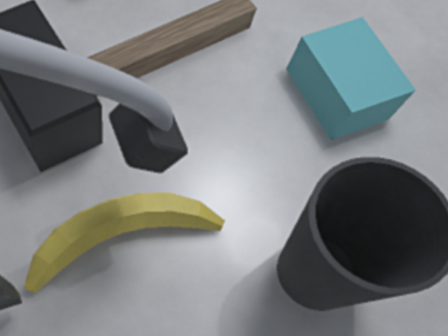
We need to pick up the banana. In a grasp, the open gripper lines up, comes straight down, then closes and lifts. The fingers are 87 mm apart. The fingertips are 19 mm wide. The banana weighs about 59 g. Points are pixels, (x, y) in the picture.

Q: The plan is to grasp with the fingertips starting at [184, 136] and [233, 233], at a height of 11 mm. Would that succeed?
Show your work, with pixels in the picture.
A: Way in: clear.
The fingers overlap it by 5 mm from their tips.
They meet a corner or a slope.
That's too steep for friction to hold.
Answer: No
